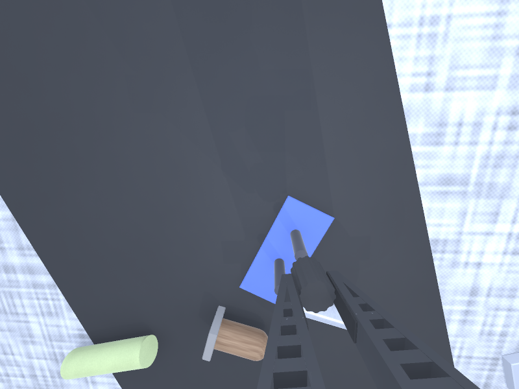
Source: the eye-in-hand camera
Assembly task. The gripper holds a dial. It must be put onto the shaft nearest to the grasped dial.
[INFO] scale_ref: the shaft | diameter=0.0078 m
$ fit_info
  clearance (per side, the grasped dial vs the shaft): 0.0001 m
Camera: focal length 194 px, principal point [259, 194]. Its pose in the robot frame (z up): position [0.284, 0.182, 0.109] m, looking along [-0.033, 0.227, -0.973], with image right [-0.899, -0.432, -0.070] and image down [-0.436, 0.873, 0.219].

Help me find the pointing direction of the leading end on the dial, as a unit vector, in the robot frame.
[0.08, 0.03, -1.00]
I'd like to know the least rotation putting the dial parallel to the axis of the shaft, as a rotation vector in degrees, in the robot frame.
[-2, 5, 0]
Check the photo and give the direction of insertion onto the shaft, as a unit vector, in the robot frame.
[0.00, 0.00, -1.00]
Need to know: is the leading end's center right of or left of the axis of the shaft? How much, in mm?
right, 0.5 mm
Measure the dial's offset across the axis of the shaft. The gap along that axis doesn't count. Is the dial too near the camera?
Yes
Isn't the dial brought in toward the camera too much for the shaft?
Yes
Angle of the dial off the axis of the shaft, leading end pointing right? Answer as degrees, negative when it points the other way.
-4.7
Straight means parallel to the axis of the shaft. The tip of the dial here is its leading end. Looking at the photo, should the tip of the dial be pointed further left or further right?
It should be pointed further right.
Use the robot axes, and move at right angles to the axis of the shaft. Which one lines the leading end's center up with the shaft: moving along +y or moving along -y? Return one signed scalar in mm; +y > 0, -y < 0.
1.5
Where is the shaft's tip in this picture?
[301, 256]
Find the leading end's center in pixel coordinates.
[306, 269]
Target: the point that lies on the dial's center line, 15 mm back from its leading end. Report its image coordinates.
[314, 291]
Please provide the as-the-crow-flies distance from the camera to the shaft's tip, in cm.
12.0 cm
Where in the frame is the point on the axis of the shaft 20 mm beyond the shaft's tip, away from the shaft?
[307, 278]
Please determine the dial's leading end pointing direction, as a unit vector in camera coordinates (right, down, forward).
[-0.02, -0.23, 0.97]
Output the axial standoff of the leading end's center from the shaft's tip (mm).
15.6 mm
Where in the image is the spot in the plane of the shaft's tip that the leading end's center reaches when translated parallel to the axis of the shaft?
[301, 253]
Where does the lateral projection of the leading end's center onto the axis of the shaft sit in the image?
[305, 272]
